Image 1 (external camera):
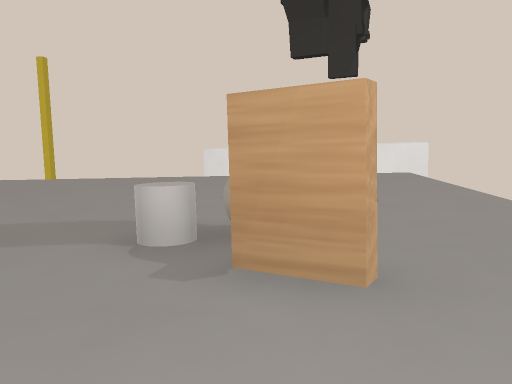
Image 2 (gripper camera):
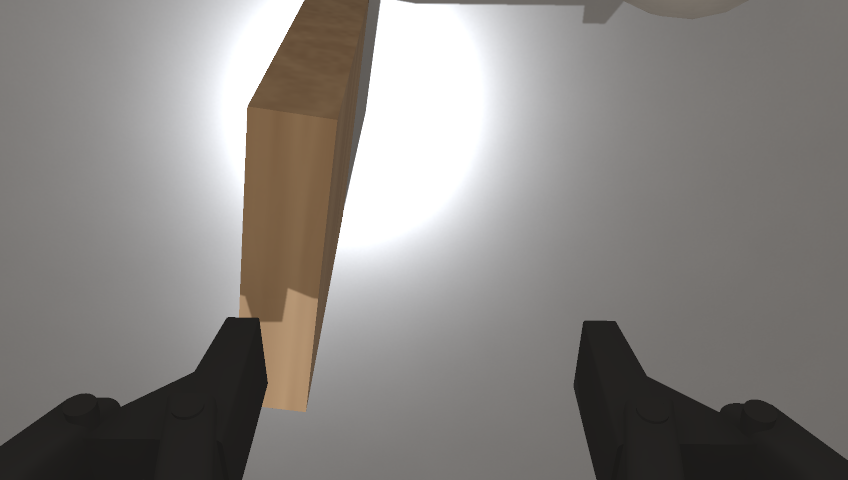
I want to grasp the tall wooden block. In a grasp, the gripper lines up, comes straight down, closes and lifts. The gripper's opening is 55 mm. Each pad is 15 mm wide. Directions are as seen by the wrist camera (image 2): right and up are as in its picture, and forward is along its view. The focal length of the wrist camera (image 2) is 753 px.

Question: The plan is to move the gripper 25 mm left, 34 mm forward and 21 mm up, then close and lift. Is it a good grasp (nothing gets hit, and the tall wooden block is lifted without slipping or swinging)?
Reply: Yes.

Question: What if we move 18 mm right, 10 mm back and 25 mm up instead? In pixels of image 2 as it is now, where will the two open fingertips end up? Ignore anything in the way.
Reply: (362, 206) and (703, 209)

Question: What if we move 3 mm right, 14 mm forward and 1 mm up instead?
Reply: (293, 336) and (577, 339)

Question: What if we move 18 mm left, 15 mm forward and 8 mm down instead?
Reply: (189, 380) and (472, 382)

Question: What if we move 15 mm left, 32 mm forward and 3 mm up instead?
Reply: (224, 317) and (476, 320)

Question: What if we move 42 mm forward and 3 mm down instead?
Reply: (302, 338) and (541, 340)

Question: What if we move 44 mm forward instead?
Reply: (303, 324) and (539, 326)
